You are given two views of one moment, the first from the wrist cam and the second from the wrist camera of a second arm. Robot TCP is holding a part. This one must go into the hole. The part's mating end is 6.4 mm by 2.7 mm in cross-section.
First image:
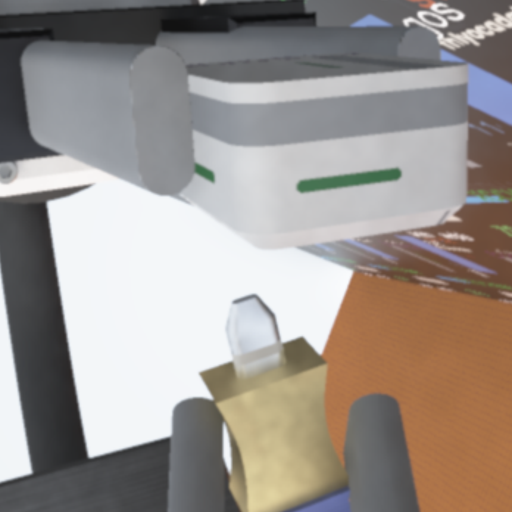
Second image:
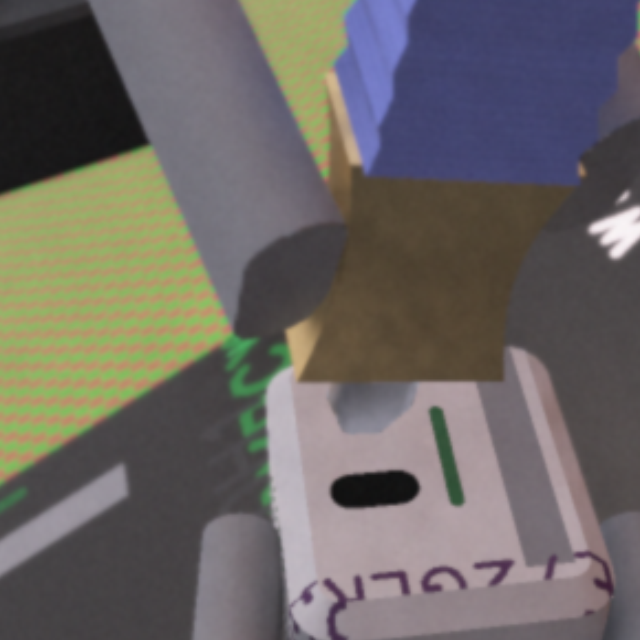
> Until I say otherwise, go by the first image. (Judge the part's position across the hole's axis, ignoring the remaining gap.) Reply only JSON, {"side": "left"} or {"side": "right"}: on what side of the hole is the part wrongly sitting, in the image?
{"side": "left"}
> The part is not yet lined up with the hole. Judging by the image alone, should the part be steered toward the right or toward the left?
Toward the right
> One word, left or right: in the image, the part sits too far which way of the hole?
left
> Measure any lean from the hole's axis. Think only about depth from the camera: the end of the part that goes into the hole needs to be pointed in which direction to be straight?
Away from the camera
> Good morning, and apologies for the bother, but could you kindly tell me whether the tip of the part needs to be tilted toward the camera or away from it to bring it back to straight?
Away
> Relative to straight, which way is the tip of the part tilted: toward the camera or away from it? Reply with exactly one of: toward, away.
toward
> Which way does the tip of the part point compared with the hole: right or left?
Left
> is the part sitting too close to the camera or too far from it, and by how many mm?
too far from the camera, 2.3 mm
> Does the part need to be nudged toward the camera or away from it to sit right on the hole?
Toward it
